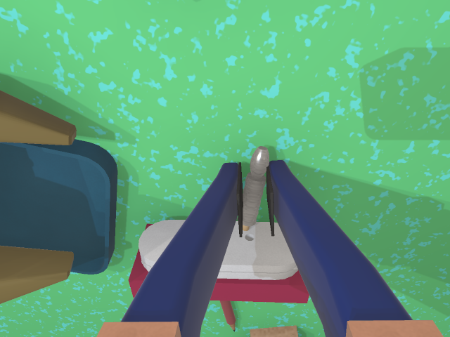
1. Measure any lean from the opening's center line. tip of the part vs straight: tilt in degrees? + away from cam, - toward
-7°
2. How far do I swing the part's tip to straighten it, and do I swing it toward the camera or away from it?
7°, away from the camera
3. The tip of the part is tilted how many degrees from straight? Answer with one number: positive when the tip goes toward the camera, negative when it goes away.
+7°
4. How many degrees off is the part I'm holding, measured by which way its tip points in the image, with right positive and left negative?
-8°
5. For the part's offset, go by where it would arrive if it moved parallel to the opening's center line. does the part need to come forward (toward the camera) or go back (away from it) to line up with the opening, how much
forward, 6 mm
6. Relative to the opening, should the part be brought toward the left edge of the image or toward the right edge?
It should be brought toward the right edge.
